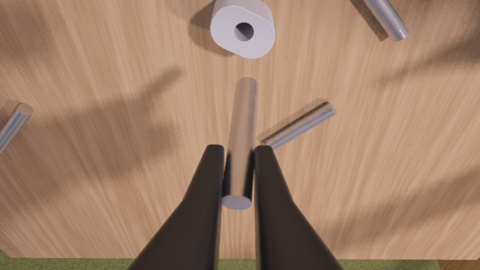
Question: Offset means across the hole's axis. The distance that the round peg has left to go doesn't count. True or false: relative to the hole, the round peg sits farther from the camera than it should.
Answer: True
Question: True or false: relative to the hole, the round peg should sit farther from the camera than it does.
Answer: False
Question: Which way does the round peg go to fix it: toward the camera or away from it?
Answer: Toward the camera, 4.9 mm.
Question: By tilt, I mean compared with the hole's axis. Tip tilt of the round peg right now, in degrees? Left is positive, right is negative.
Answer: -4°
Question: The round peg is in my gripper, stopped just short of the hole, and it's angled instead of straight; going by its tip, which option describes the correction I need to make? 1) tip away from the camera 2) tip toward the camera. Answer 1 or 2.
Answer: 1
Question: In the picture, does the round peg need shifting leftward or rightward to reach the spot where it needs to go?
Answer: It needs shifting leftward.
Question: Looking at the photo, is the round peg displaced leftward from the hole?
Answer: No
